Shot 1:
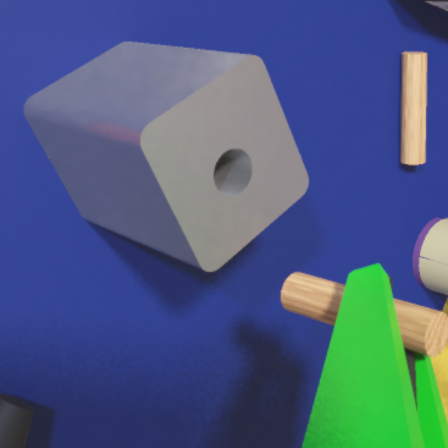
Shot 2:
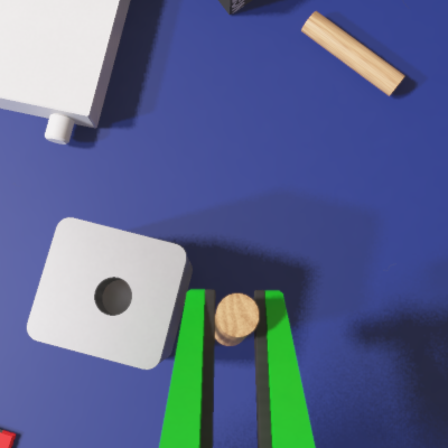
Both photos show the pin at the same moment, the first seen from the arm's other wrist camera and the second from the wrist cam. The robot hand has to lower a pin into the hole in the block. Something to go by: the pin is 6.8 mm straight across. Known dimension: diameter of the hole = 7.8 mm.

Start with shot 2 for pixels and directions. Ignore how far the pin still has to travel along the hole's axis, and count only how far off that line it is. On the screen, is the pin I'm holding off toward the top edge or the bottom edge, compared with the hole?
bottom

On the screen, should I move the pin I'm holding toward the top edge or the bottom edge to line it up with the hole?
top

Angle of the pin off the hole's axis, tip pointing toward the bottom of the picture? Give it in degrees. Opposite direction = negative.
5

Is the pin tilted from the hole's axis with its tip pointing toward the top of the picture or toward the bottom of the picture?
Down

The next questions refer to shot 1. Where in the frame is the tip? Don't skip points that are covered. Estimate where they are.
(294, 291)

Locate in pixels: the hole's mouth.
(233, 172)

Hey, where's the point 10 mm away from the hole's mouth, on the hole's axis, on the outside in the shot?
(273, 183)

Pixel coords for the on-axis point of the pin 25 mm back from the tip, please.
(412, 327)

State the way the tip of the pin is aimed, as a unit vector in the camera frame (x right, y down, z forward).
[-0.78, -0.09, 0.62]

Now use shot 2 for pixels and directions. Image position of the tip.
(229, 328)

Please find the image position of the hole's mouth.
(113, 296)

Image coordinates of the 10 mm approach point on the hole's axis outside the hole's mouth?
(105, 294)

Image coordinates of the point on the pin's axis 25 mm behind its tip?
(236, 317)

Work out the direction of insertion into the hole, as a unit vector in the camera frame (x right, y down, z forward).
[0.01, 0.23, 0.97]

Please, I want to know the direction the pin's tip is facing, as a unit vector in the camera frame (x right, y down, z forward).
[-0.02, 0.31, 0.95]

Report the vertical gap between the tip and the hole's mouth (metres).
0.003 m

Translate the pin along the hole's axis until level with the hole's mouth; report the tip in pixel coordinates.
(229, 328)

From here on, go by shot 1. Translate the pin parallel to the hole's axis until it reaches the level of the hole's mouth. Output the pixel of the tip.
(282, 286)

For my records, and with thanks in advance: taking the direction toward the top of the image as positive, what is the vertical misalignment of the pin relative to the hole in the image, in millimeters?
-15 mm

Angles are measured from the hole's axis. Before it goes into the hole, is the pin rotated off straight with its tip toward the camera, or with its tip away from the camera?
It's rotated with its tip toward the camera.
